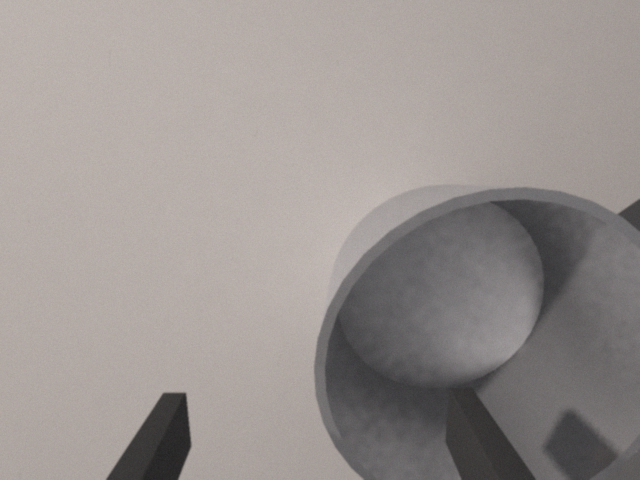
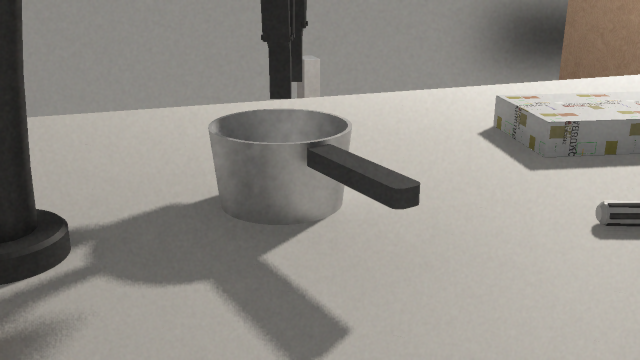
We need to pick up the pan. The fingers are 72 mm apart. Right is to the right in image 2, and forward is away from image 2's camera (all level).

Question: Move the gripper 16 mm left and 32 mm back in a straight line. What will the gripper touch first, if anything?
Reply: Nothing
